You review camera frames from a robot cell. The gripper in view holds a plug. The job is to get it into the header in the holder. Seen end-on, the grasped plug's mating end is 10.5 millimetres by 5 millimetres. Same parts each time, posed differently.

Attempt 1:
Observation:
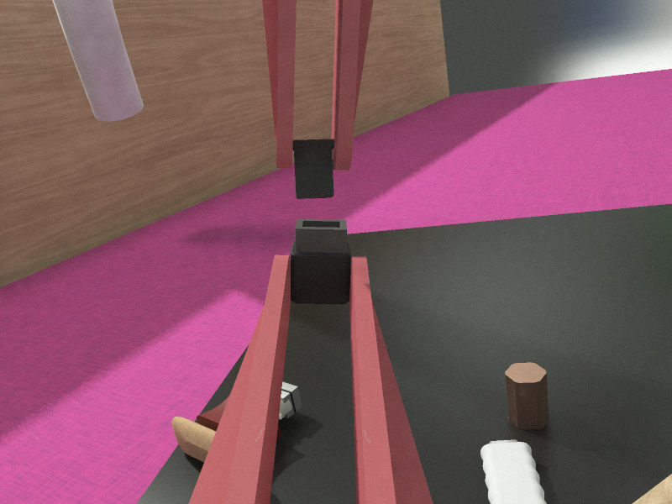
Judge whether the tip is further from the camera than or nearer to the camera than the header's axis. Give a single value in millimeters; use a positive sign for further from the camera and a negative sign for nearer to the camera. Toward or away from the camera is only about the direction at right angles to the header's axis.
-8.7

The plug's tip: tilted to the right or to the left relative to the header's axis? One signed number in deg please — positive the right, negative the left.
3

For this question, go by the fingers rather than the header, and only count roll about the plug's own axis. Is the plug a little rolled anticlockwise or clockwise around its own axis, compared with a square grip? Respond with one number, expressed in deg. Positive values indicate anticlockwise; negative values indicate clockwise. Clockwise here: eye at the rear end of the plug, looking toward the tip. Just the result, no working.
-1

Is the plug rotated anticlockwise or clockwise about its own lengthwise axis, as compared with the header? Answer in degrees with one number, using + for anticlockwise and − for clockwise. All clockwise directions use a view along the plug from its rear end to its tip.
4
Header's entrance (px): (321, 224)
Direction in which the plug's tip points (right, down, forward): [0.04, 1.00, 0.01]

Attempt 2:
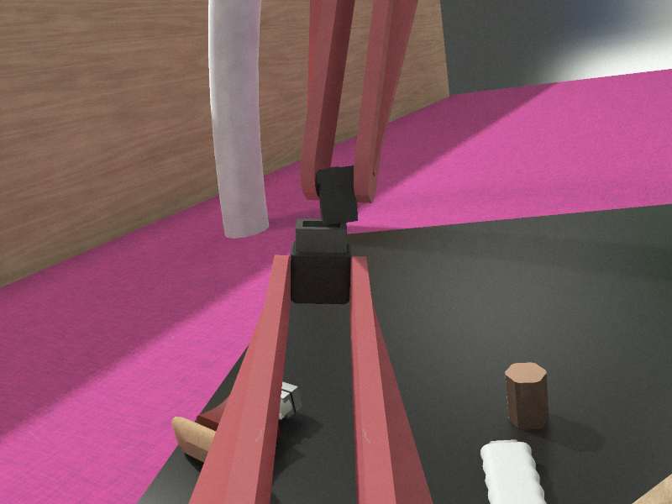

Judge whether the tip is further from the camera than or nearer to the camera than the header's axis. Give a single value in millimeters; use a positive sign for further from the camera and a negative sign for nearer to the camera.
1.1

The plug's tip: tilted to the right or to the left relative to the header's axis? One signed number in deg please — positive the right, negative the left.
5

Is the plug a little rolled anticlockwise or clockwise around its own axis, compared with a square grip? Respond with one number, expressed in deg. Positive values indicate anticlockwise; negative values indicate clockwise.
22

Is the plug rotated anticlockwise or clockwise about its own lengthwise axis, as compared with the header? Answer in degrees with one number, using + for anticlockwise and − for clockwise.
10
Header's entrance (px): (321, 224)
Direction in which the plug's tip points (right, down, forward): [0.06, 0.87, 0.49]

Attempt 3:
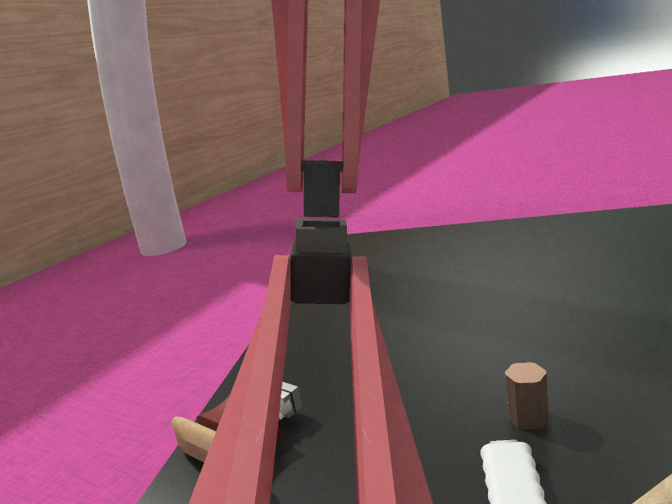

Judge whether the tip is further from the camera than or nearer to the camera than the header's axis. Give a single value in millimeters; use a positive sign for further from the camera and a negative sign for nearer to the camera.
0.0

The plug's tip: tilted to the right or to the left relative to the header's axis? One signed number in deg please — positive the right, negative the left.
0

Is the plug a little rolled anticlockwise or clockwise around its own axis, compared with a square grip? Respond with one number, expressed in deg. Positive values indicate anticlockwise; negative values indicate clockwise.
0

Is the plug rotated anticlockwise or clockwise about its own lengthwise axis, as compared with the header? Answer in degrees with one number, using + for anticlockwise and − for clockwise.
0
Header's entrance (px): (321, 224)
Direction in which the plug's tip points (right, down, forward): [-0.02, 0.93, 0.36]

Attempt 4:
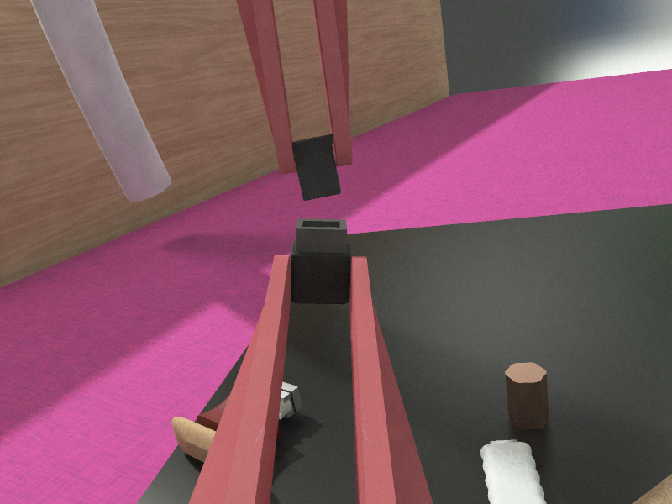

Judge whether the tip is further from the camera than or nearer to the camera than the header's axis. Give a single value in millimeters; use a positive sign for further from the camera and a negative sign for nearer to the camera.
-10.2

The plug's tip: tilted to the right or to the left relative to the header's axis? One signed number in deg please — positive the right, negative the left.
13

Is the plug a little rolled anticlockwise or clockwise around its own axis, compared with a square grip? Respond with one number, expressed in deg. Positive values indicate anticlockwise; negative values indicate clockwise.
-4

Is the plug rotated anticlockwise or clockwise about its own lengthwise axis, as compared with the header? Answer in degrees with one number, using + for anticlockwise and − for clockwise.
-1
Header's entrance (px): (321, 224)
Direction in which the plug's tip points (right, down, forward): [0.20, 0.94, 0.28]

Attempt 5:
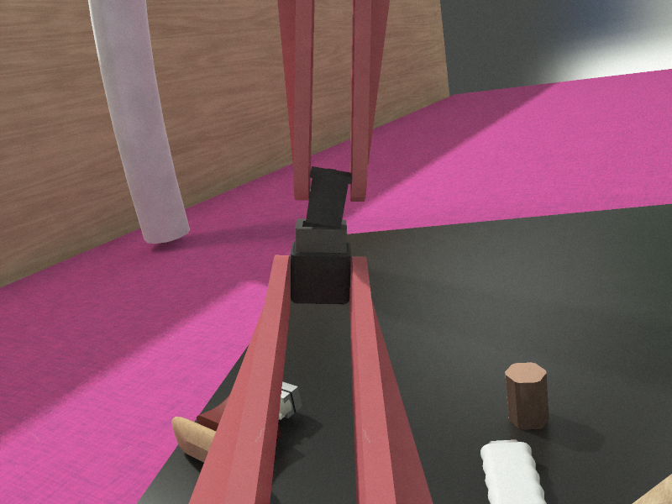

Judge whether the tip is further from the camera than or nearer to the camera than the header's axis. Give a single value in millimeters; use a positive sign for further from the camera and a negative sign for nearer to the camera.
-1.6

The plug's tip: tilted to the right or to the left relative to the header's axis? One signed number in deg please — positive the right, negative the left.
-8

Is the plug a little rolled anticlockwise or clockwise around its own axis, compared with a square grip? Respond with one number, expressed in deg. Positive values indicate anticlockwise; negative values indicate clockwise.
-2

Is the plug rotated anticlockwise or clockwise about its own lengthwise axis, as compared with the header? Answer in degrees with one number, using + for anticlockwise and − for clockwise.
-2
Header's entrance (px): (321, 224)
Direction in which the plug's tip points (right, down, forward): [-0.16, 0.91, 0.37]

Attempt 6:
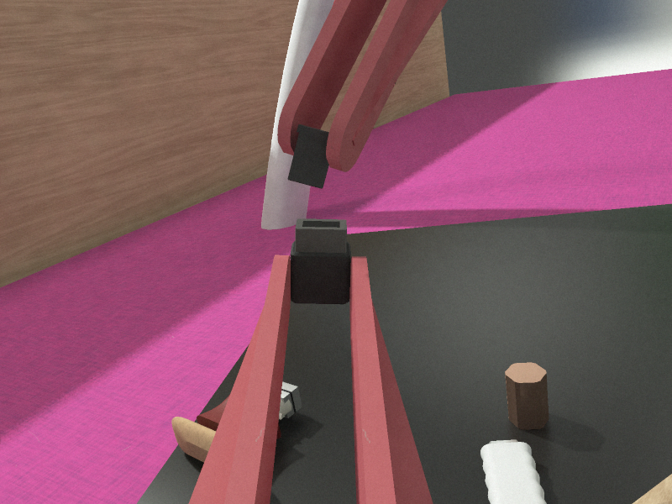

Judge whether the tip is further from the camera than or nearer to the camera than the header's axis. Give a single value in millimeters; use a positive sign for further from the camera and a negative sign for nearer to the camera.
-1.0

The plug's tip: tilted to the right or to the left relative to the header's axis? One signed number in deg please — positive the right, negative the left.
-14

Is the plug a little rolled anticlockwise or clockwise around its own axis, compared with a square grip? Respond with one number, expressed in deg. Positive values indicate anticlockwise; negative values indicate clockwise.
23

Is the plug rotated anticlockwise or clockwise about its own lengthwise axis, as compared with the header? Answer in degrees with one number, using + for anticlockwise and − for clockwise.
1
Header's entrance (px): (321, 224)
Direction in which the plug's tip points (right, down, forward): [-0.26, 0.93, 0.24]

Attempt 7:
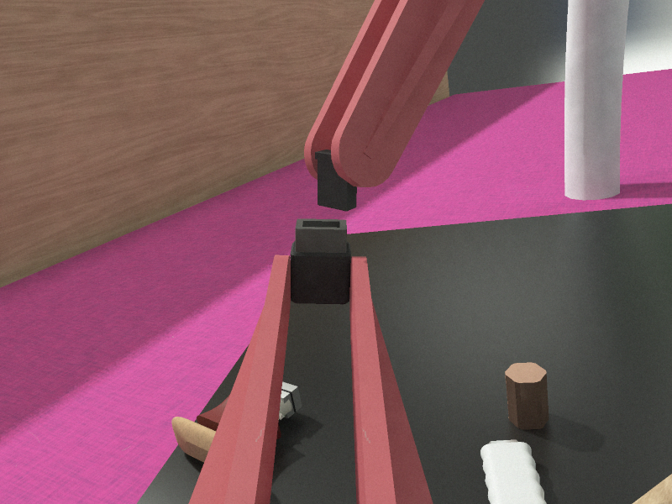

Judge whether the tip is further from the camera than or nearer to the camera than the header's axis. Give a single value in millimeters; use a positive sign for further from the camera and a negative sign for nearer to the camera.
-2.0

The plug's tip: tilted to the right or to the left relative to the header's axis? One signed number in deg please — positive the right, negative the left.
1

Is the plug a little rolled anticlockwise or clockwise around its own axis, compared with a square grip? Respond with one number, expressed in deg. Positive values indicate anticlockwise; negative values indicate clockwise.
23

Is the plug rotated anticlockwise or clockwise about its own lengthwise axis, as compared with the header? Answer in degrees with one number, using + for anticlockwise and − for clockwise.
-36
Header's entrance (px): (321, 224)
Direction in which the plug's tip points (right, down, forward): [-0.01, 0.93, 0.36]
